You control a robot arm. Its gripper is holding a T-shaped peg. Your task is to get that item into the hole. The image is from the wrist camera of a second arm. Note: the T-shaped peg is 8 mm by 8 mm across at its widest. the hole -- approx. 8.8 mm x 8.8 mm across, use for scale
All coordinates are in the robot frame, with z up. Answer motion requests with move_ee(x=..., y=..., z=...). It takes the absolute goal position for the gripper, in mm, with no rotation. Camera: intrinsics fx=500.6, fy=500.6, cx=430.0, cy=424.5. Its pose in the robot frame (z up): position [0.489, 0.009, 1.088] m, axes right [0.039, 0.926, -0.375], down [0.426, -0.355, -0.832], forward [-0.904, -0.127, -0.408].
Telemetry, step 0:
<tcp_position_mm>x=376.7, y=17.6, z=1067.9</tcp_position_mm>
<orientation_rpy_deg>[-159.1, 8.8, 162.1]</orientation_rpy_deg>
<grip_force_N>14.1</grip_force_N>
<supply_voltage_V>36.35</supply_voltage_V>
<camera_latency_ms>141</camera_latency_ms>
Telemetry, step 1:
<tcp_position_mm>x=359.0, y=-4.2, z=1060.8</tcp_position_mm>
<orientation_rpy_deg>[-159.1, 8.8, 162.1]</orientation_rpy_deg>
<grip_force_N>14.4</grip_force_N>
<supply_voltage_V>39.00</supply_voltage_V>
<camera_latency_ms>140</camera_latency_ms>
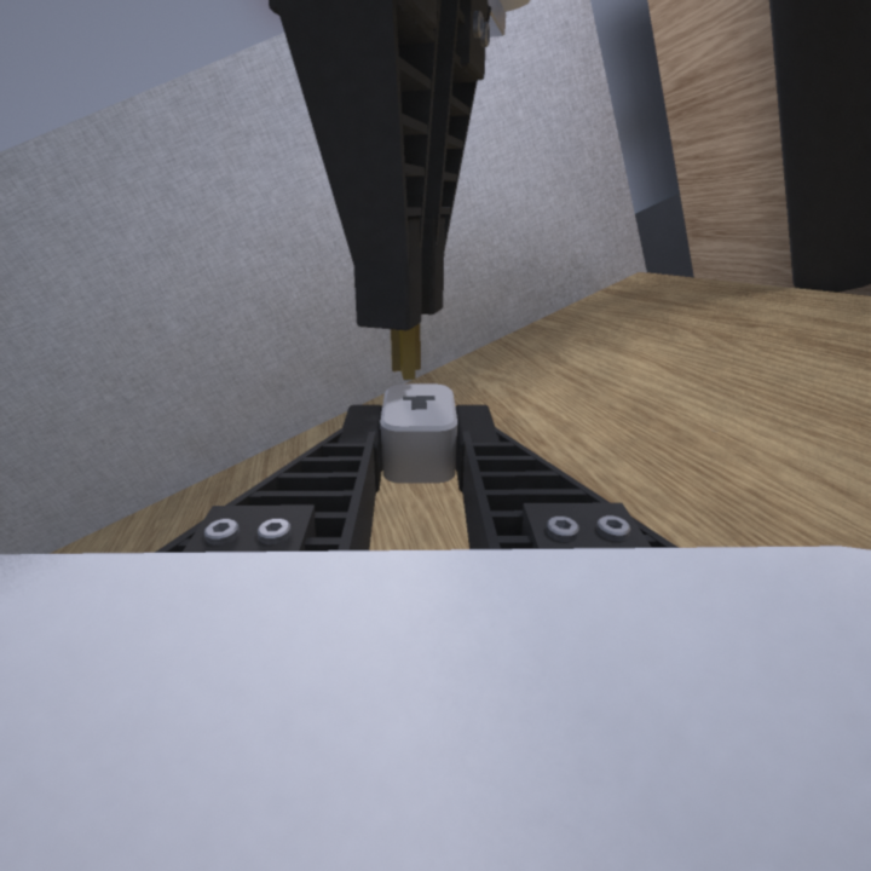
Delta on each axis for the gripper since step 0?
x=-17.7, y=-21.8, z=-7.1
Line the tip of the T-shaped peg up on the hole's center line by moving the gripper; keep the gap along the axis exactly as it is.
move_ee(x=367.7, y=-1.5, z=1059.3)
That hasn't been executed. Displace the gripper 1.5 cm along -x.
move_ee(x=344.0, y=-4.2, z=1060.8)
